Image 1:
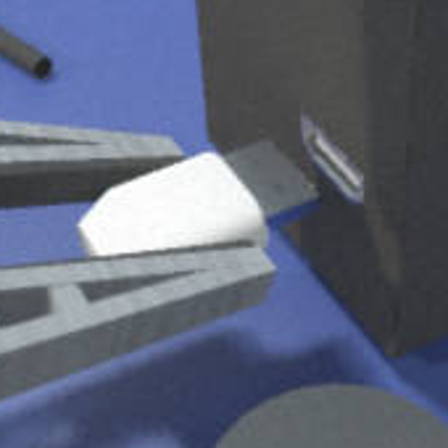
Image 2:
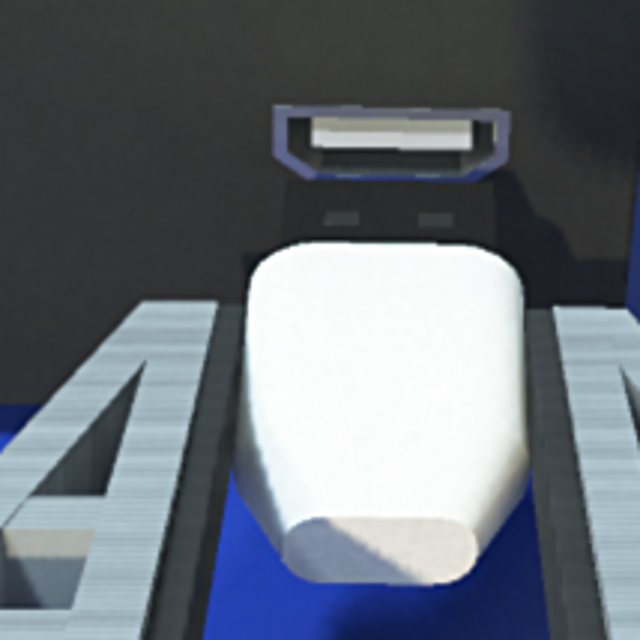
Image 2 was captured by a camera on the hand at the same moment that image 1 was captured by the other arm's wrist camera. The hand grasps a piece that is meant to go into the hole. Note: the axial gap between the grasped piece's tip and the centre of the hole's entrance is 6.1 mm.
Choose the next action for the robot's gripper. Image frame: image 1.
It's lined up and straight, so slide it straight in.
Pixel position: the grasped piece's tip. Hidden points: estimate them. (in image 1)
(294, 177)
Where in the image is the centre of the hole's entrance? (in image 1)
(332, 163)
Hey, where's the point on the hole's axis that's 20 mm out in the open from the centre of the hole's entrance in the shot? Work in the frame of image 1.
(207, 213)
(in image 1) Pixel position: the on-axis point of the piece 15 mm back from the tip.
(199, 215)
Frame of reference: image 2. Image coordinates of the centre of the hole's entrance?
(391, 147)
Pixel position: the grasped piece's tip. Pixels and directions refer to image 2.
(389, 203)
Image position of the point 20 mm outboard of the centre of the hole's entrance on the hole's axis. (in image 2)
(386, 345)
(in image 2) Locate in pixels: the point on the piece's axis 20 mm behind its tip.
(383, 416)
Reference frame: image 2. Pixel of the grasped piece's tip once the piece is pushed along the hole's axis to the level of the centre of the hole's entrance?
(391, 147)
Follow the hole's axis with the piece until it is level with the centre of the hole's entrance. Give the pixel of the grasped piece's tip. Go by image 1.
(332, 163)
